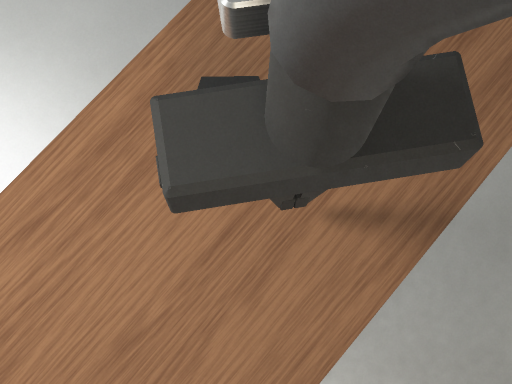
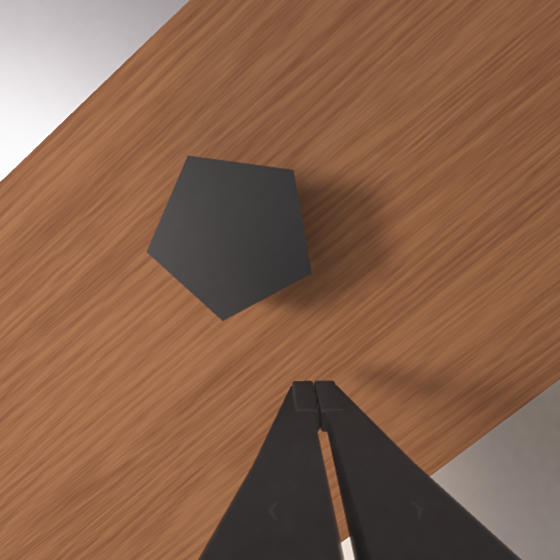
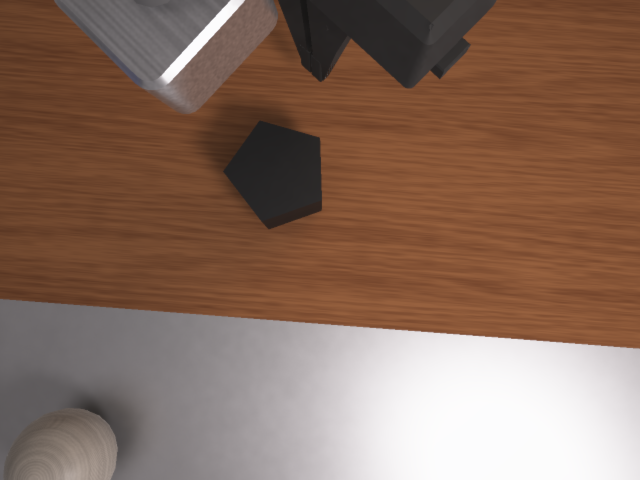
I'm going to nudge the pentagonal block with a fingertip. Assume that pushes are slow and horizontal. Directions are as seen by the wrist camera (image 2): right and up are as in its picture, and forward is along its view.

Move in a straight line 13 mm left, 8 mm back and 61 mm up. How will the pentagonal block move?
It slides, and turns counterclockwise by about 30° (seen from above).
